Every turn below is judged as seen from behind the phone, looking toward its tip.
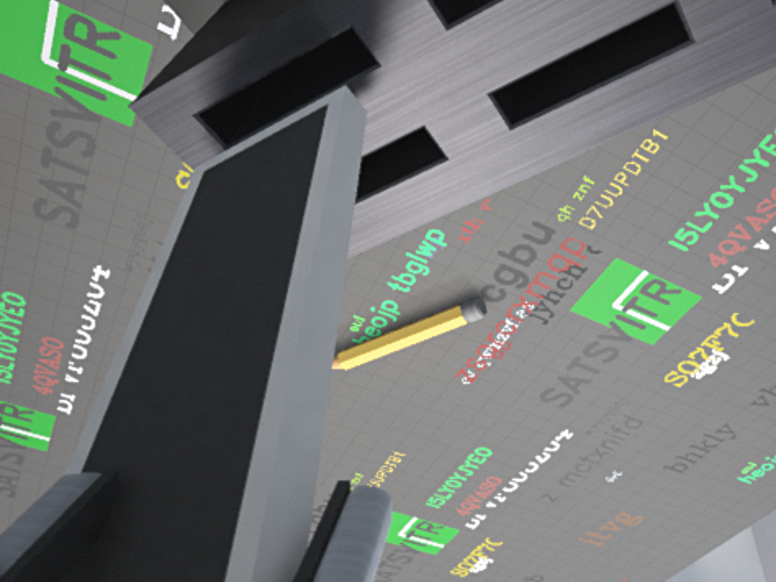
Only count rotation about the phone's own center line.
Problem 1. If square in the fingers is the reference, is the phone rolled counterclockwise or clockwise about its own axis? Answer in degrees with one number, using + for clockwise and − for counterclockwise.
-28
